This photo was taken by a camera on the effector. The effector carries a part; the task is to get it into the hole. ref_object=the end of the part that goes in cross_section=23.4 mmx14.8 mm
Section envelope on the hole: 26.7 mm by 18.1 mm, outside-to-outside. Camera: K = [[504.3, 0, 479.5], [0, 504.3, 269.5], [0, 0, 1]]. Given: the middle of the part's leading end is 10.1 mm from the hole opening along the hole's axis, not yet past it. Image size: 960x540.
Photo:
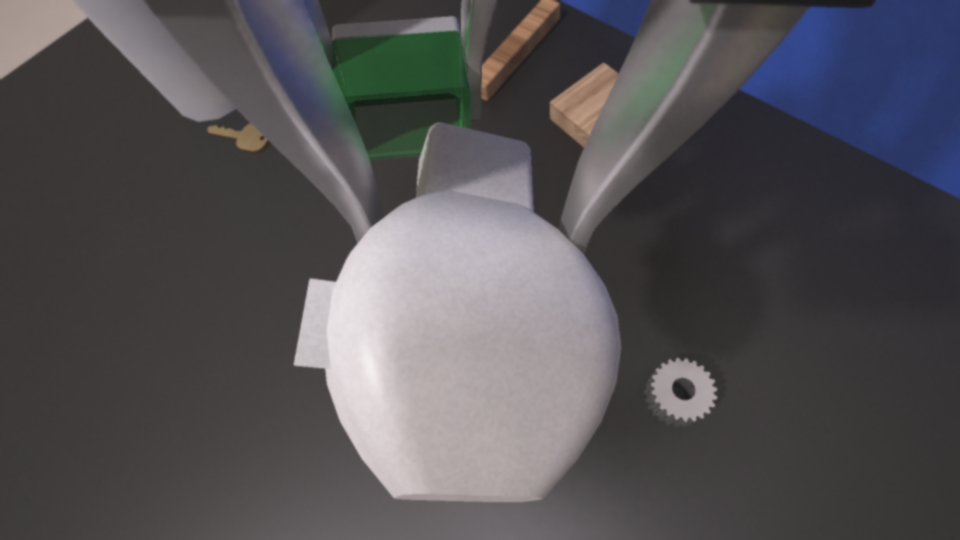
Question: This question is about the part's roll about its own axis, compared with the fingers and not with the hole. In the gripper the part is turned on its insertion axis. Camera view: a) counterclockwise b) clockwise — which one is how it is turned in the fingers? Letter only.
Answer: b

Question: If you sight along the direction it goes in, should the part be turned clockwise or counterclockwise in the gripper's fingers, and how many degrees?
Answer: Counterclockwise, 17 degrees

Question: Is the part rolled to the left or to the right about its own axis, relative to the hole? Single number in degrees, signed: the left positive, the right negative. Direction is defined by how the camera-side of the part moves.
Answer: -17

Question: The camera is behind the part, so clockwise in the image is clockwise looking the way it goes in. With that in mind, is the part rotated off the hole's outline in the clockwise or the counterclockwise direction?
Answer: It's rotated off in the clockwise direction.

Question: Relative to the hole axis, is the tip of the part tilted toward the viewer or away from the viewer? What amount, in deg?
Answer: Away, 1°

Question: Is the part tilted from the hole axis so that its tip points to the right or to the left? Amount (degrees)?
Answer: Right, 8°

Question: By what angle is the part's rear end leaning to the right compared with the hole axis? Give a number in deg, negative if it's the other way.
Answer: -8

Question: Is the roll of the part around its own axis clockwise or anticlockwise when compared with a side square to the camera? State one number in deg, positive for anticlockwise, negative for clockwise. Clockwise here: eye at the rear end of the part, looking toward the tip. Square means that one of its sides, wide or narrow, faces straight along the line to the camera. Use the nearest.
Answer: -17
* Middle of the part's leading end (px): (473, 152)
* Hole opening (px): (406, 127)
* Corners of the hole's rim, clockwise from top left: (342, 103), (462, 93), (462, 147), (357, 156)
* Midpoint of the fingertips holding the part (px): (472, 253)
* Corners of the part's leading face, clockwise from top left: (433, 120), (530, 143), (508, 180), (420, 161)
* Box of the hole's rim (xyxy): [342, 93, 462, 156]
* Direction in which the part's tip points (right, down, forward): [0.01, -0.88, 0.47]
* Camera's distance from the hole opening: 12.6 cm
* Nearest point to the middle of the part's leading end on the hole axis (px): (409, 160)
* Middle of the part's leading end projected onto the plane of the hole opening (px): (468, 119)
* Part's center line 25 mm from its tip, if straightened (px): (489, 245)
